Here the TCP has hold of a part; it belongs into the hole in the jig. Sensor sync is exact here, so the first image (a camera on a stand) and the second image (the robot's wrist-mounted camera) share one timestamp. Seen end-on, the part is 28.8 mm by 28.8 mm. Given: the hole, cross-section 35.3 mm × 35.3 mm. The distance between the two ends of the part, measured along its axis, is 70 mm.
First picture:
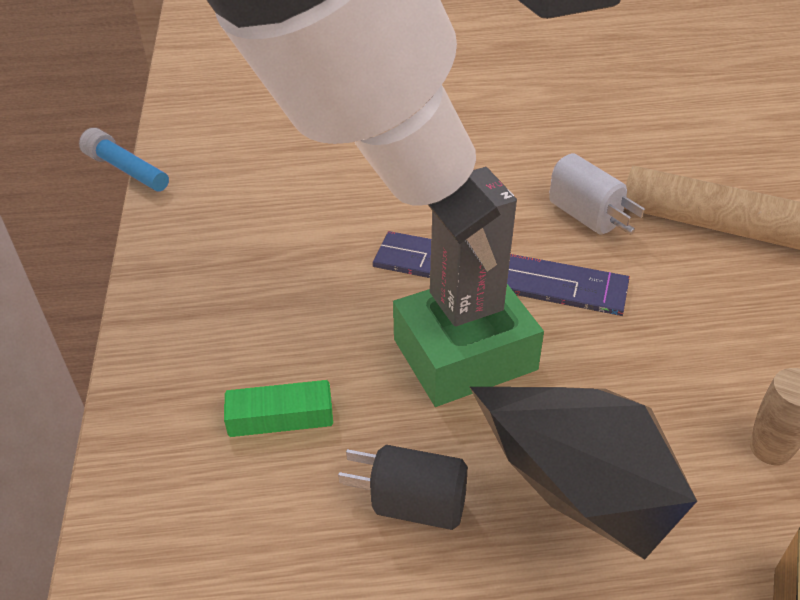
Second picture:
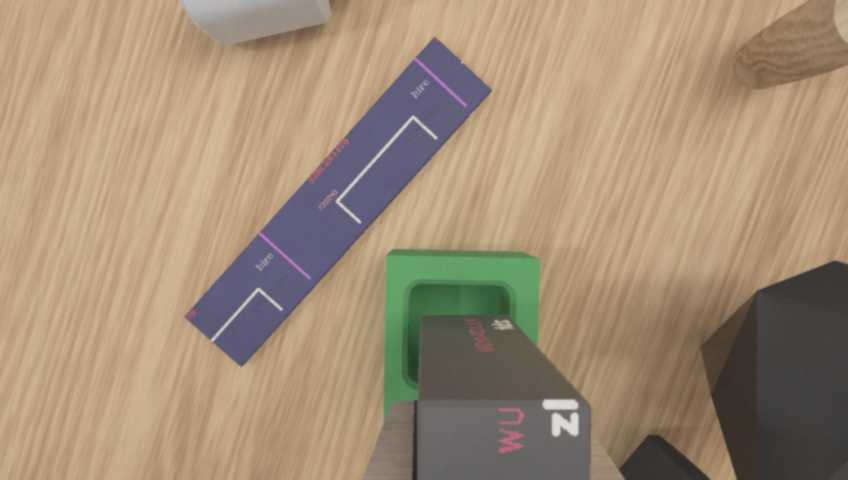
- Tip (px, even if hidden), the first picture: (466, 301)
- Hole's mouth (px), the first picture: (471, 312)
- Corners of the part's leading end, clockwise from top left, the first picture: (430, 292), (476, 277), (502, 310), (455, 326)
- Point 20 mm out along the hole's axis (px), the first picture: (473, 284)
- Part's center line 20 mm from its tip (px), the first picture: (468, 272)
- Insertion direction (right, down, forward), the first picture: [0.02, 0.72, 0.70]
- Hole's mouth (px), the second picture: (458, 336)
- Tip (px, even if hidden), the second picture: (465, 359)
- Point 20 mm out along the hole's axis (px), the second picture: (464, 353)
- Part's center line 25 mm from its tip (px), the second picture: (474, 387)
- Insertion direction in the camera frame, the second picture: [0.00, -0.06, 1.00]
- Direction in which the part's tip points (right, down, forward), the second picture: [0.00, -0.04, 1.00]
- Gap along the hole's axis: 11.3 mm
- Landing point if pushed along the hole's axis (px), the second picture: (462, 348)
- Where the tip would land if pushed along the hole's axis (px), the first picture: (465, 316)
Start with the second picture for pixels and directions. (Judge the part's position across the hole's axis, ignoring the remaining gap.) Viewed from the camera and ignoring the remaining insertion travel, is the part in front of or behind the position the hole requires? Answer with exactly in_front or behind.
behind
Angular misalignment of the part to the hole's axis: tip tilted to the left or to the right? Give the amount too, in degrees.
0.3° left
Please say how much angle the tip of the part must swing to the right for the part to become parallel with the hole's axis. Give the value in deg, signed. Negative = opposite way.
0.3
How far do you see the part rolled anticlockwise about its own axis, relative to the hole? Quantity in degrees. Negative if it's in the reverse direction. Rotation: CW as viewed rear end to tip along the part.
1.2
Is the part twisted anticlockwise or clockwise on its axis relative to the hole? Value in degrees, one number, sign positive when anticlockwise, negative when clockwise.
1.2
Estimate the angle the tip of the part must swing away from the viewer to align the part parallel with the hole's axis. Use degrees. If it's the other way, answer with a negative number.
-1.0
